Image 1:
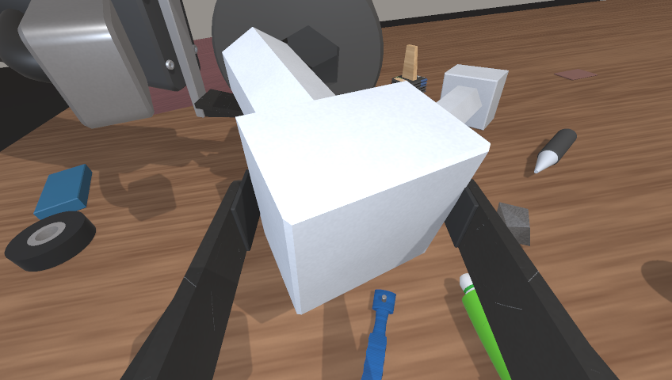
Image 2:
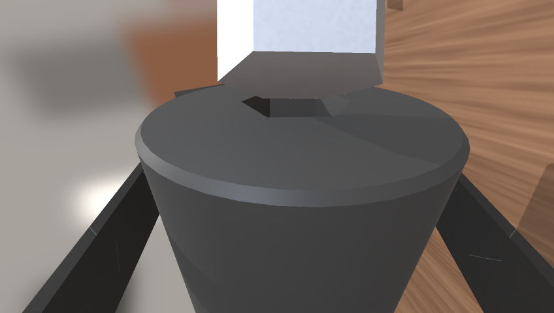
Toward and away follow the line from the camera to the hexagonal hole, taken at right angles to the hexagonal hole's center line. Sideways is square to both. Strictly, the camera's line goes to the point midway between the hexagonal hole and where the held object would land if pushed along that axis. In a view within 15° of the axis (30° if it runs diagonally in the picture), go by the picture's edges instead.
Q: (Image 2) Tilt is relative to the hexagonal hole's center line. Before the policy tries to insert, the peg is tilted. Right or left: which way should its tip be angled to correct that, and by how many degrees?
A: Left, 2 degrees
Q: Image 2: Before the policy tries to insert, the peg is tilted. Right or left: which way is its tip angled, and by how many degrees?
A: Right, 2 degrees
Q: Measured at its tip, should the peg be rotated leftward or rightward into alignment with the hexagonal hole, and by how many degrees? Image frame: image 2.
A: Leftward, 2°
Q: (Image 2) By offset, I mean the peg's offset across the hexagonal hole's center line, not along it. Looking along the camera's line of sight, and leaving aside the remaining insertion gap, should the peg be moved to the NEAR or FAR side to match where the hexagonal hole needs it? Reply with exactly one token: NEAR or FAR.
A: FAR
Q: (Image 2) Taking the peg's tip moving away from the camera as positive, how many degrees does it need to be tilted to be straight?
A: 27°
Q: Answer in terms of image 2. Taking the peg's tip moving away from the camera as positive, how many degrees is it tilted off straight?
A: -27°
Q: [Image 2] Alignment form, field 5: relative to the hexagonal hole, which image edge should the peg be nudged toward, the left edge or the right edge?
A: Left edge
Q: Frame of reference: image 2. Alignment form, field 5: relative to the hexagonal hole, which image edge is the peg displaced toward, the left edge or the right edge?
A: Right edge
